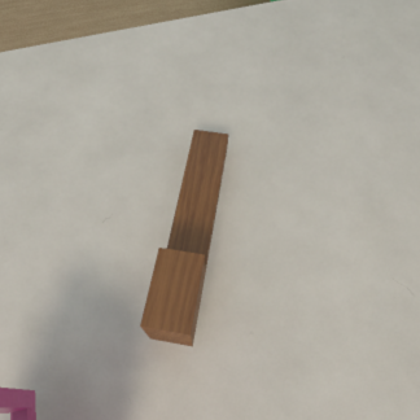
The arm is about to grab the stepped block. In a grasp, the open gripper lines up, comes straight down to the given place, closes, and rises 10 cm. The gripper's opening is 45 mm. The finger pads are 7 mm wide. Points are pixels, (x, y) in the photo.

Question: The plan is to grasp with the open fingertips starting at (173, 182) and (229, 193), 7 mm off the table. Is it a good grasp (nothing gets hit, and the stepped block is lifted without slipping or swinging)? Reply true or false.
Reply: true
